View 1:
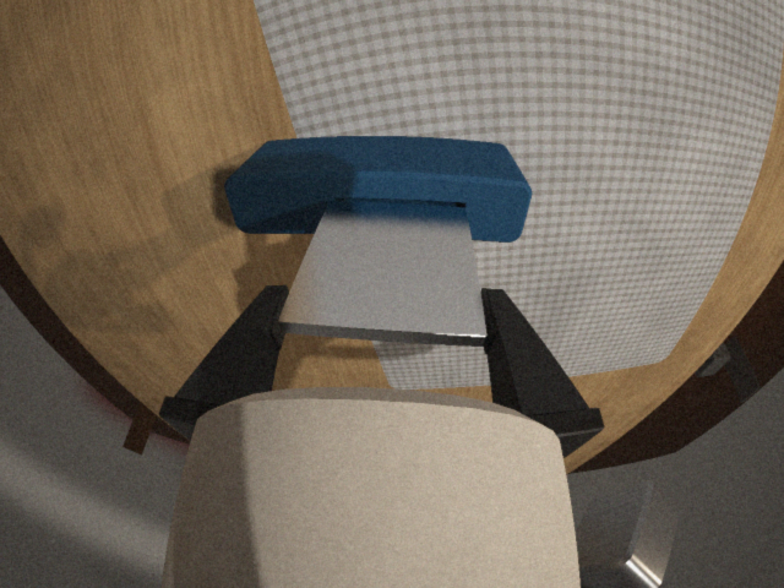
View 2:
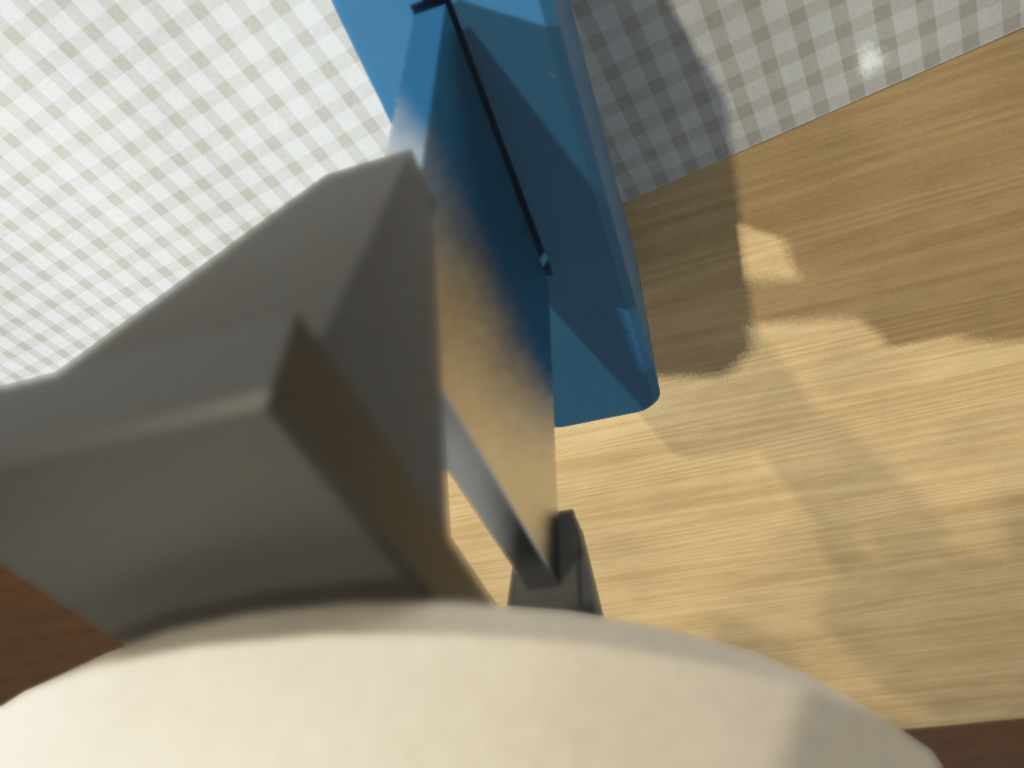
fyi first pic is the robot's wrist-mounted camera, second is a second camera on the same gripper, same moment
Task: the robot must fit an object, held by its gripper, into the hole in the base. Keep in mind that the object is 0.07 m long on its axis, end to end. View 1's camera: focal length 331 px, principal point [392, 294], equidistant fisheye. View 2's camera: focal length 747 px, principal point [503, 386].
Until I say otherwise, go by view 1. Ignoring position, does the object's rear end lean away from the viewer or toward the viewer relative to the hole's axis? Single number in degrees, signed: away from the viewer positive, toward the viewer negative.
0
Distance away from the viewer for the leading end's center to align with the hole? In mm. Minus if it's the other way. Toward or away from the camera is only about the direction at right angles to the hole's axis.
0.1
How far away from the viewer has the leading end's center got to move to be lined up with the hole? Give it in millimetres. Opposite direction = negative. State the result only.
0.1
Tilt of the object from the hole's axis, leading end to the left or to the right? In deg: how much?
0°
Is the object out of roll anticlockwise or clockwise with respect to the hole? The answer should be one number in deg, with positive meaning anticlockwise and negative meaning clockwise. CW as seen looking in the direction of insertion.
0
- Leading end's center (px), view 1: [396, 208]
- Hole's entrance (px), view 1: [397, 205]
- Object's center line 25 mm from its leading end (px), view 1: [392, 241]
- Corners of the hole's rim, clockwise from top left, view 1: [329, 197], [466, 202], [464, 215], [330, 210]
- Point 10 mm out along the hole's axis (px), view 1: [395, 217]
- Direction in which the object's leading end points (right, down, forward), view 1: [0.08, -0.71, 0.70]
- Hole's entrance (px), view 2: [492, 160]
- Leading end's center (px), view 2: [491, 168]
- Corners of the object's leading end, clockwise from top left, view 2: [414, 14], [445, 3], [548, 281], [524, 286]
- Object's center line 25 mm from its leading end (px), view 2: [488, 255]
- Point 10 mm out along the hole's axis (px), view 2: [491, 191]
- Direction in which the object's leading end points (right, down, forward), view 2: [0.01, -0.76, 0.65]
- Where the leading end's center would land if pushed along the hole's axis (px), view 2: [491, 159]
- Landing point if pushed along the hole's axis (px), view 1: [397, 205]
